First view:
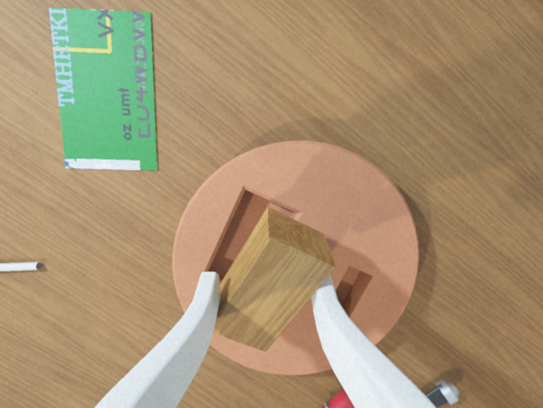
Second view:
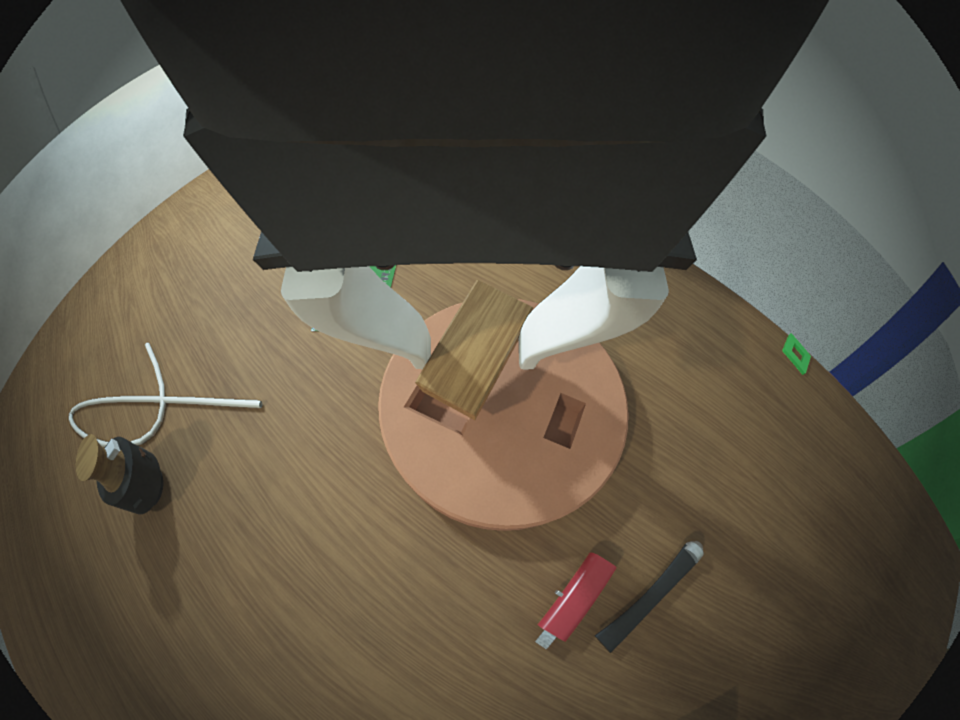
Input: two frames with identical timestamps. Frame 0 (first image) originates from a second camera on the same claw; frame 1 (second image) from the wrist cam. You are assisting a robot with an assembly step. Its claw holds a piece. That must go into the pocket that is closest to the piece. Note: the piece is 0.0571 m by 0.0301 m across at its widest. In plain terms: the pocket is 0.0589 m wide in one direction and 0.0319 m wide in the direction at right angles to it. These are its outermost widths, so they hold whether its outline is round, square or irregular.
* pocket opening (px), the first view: (249, 248)
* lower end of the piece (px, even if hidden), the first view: (266, 263)
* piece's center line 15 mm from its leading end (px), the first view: (266, 284)
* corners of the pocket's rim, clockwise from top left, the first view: (245, 189), (297, 214), (253, 302), (203, 281)
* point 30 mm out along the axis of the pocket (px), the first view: (247, 270)
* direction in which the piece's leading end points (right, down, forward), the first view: [0.00, -0.45, 0.89]
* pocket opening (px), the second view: (458, 374)
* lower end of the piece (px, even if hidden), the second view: (475, 358)
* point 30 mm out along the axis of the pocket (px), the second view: (457, 345)
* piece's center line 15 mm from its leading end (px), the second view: (476, 349)
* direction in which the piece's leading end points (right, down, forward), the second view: [0.00, 0.25, 0.97]
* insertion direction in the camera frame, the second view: [-0.03, 0.51, 0.86]
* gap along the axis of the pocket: 20 mm
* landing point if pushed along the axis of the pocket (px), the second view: (474, 376)
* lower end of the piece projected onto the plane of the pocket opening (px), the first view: (265, 249)

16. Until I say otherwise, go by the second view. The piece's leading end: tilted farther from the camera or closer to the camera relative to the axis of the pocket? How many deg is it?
16° farther

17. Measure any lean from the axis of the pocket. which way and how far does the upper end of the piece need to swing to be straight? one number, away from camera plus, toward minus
+16°

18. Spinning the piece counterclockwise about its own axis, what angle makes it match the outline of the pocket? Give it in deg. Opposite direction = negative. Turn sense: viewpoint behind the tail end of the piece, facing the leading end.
+3

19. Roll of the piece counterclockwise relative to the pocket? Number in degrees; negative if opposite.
-3

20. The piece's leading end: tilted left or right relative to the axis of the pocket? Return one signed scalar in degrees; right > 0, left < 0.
+2

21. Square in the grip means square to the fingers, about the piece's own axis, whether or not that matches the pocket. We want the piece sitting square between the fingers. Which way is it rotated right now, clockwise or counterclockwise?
Right now it's rotated clockwise, by 29°.

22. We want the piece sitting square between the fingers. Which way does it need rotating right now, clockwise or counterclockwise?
It needs rotating counterclockwise, by 29°.
